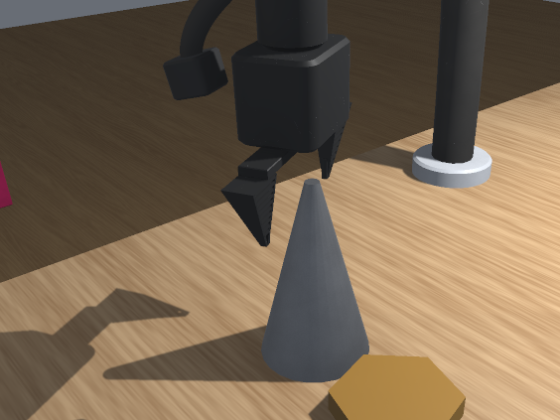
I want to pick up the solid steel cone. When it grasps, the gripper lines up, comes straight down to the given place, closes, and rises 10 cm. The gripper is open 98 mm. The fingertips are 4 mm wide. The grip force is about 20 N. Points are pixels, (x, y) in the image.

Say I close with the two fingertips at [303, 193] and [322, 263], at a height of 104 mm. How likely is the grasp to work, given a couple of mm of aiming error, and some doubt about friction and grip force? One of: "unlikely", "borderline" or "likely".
borderline
